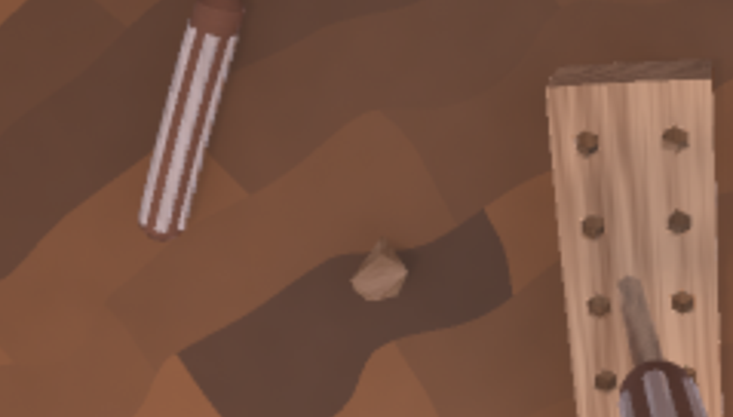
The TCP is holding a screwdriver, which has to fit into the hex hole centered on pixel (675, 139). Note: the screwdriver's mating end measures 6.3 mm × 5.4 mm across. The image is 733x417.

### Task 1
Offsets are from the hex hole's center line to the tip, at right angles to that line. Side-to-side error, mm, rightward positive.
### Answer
-5.6 mm
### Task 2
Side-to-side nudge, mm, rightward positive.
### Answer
5.6 mm
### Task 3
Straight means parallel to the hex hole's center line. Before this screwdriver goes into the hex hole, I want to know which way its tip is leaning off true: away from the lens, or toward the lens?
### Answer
Away from the lens
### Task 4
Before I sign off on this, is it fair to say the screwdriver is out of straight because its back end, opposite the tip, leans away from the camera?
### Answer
No
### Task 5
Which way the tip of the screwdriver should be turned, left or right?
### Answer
It should be turned to the right.
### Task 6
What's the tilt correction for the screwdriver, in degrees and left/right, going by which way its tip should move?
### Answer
7° right
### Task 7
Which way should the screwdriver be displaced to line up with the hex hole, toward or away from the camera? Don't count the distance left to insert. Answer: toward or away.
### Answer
toward
